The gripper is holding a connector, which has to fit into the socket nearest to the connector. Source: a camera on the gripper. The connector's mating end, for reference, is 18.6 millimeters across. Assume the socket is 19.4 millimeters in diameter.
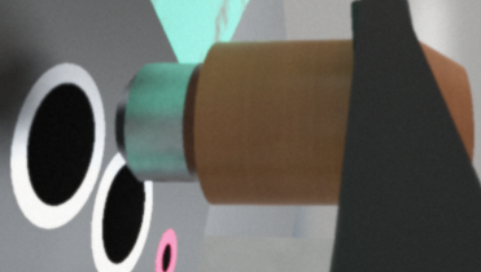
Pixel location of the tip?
(133, 121)
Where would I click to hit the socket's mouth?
(64, 143)
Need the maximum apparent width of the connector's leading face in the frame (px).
82
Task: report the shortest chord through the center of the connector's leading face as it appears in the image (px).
34
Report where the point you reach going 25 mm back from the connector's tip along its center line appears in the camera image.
(288, 120)
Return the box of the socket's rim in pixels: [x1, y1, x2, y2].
[25, 82, 95, 207]
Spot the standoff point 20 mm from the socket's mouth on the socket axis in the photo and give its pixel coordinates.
(186, 145)
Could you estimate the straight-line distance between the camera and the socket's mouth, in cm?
9.7 cm
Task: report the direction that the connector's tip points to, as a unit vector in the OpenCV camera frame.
[-1.00, 0.02, 0.08]
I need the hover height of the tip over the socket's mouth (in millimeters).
10.5
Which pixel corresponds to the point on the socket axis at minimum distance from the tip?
(127, 144)
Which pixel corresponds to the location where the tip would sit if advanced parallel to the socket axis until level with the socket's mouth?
(71, 120)
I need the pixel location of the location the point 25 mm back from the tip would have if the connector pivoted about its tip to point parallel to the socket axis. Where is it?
(287, 124)
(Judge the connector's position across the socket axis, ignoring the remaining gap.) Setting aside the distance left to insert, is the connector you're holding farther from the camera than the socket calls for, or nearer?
Farther
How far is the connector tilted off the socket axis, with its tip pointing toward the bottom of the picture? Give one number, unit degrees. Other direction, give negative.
1
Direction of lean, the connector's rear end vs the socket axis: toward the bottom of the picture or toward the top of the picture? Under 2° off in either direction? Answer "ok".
ok
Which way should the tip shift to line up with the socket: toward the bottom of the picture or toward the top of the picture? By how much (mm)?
3.5 mm down
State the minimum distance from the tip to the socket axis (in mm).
3.8
